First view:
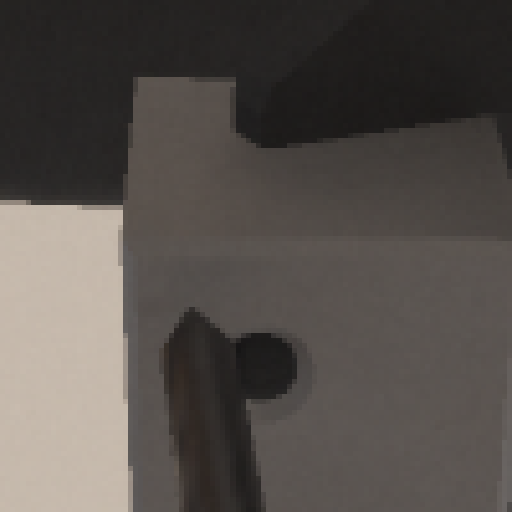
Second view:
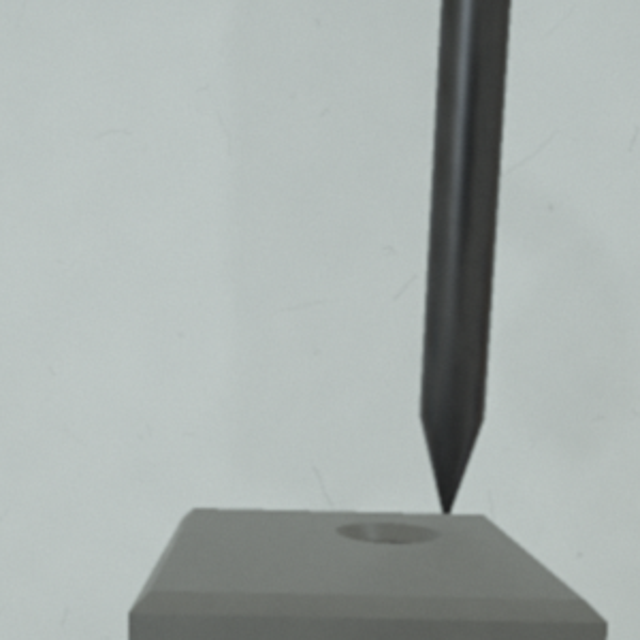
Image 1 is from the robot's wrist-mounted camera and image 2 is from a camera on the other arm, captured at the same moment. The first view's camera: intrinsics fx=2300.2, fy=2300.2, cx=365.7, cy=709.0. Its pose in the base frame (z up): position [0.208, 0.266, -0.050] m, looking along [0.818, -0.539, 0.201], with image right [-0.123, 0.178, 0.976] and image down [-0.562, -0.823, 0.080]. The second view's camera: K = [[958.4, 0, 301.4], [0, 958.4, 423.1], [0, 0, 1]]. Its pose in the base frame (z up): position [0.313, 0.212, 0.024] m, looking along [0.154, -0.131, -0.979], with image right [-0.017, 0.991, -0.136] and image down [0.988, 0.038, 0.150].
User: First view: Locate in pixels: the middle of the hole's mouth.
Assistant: [260, 374]
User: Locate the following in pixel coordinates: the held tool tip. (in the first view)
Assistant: [191, 312]
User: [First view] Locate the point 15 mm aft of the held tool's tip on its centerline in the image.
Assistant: [210, 432]
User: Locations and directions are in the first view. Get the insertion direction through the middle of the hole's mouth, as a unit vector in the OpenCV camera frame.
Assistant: [-0.05, -0.55, 0.83]
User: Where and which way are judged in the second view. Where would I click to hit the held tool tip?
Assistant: [446, 512]
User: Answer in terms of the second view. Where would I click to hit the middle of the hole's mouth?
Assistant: [388, 532]
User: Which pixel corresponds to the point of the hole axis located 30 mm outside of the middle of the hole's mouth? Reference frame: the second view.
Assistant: [406, 5]
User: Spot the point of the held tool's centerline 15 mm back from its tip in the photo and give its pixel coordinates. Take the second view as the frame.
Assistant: [460, 270]
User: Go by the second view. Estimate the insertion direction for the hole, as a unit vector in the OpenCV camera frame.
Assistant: [-0.03, 1.00, 0.08]
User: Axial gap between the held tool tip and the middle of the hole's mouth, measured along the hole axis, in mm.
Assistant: 0.6 mm
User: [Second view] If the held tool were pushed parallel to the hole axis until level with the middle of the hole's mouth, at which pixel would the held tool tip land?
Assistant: [445, 522]
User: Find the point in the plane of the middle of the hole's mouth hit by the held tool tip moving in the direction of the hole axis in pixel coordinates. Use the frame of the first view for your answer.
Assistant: [191, 308]
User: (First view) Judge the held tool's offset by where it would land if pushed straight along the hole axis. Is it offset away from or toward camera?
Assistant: Toward
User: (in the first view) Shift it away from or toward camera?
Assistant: Away
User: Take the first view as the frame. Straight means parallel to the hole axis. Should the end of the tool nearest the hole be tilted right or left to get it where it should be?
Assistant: right
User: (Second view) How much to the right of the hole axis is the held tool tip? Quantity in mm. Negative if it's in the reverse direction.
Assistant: 3.5
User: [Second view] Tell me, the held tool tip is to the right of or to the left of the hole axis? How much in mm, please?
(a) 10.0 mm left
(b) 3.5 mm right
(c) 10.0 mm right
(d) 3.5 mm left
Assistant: b
